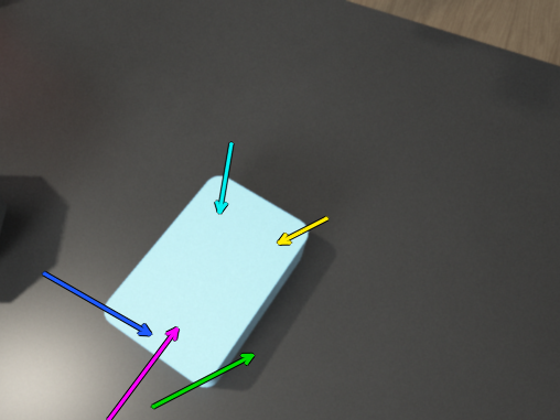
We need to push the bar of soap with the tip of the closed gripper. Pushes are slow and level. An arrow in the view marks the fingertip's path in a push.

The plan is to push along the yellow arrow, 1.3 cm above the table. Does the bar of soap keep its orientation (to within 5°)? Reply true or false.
true
